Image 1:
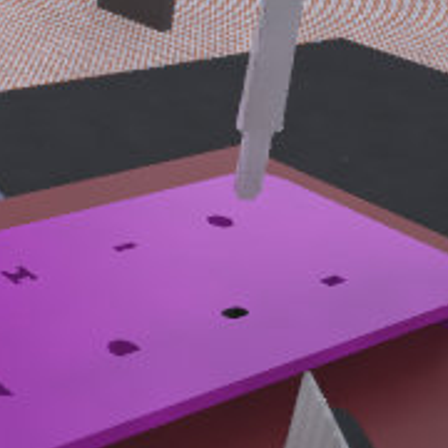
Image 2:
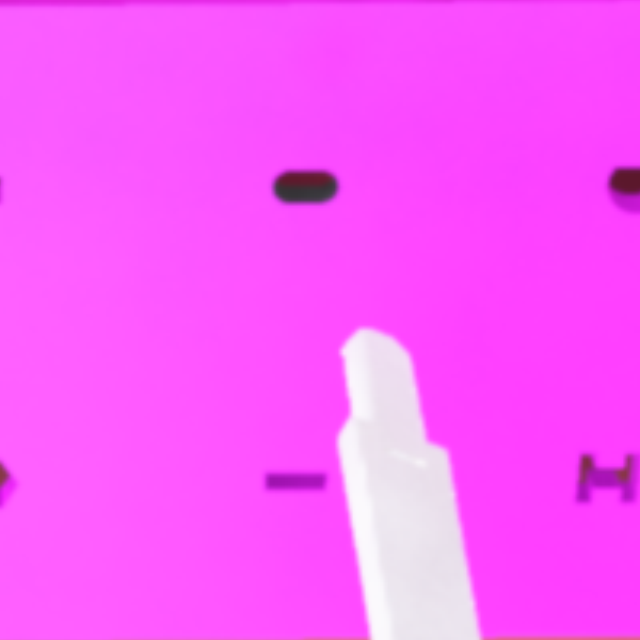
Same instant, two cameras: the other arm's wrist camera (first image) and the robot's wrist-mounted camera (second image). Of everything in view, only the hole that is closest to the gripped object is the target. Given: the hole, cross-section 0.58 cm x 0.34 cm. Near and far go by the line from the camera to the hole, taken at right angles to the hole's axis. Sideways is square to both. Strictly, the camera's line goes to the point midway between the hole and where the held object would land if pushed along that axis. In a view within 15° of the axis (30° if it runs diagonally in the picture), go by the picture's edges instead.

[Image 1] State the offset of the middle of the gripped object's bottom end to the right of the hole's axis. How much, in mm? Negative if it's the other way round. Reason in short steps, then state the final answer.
Leading end at x=245, y=198, hole at x=234, y=312
Gap along the axis ≈ 24.7 mm
Pushed straight in, it lands at x=223, y=317
Its miss has a component of 9.9 px to the left
Scale that way ≈ 5.6 px/mm
Offset = 9.9 / 5.6 = 1.8 mm
Final answer: -1.8
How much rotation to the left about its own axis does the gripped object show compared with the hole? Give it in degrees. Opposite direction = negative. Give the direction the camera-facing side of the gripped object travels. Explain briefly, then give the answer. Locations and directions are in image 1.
Across its leading end, its midline runs from x=237, y=198 to x=253, y=198
Matched to the hole, that would run from x=239, y=200 to x=251, y=197
So it's rolled about 25° to the left
Final answer: 25
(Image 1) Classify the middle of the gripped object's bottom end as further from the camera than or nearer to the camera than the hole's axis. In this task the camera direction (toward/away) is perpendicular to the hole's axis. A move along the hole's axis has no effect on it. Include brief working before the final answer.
Image 1: leading end at x=245, y=198, hole at x=234, y=312
Image 2: leading end at x=374, y=341, hole at x=305, y=187
Let g be the gap along the axis, d the offset away from image 1's camera, and s the offset to the right in image 1
s ≈ -1.8 mm
In image 1 it looks 20.4 mm out along the axis: 0.88 g + 0.47 d = 20.4
In image 2 it looks 3.4 mm across the axis (right is positive): -0.87 d - 0.49 s = 3.4
Solving: g = 24.7 mm, d = -2.9 mm
Final answer: nearer
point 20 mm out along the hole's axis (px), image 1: x=252, y=217
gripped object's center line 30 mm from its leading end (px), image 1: x=275, y=38
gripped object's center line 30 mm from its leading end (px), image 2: x=418, y=595
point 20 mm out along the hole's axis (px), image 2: x=323, y=313
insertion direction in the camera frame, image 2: [0.00, -0.50, 0.86]
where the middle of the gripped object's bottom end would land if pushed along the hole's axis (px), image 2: x=346, y=182
